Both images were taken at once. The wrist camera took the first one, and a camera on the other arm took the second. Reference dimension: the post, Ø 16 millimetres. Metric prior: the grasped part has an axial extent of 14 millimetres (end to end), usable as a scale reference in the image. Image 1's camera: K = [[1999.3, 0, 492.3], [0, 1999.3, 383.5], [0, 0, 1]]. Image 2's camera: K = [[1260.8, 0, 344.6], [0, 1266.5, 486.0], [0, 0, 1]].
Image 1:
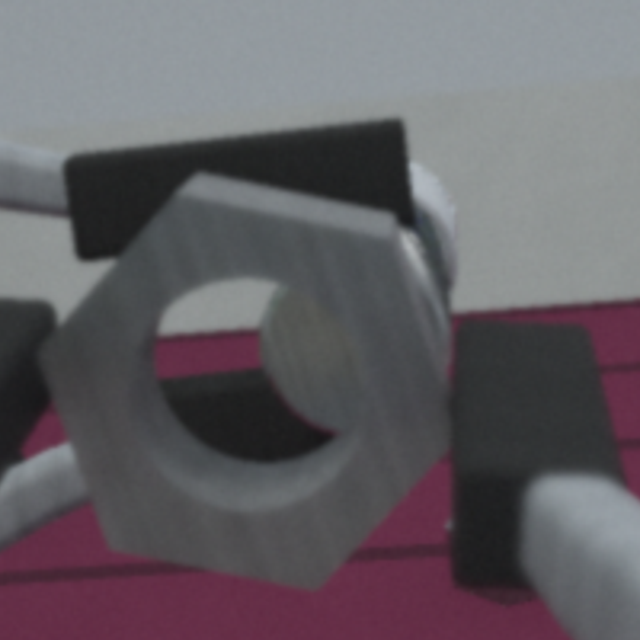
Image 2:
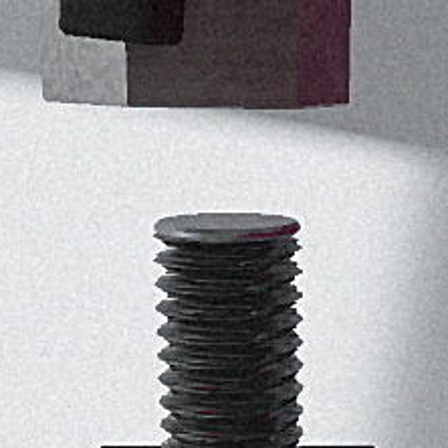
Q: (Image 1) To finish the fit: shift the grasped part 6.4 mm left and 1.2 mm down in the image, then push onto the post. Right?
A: No. That move goes the wrong way. Move the grasped part 6.4 mm right and 1.2 mm down in the image. Then guide it straight on.
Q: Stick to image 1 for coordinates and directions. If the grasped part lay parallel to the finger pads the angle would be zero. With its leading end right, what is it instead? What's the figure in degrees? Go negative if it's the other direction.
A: -0.4
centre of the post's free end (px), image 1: (355, 346)
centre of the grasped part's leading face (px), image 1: (264, 358)
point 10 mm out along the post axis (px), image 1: (349, 369)
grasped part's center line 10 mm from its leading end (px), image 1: (252, 385)
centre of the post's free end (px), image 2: (227, 220)
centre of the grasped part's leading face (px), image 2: (199, 104)
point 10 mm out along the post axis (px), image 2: (224, 120)
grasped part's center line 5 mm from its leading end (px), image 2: (198, 49)
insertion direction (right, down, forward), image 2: [-0.01, 0.95, 0.32]
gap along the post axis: 11.8 mm
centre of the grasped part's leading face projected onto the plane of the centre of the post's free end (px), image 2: (203, 227)
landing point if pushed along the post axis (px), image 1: (276, 332)
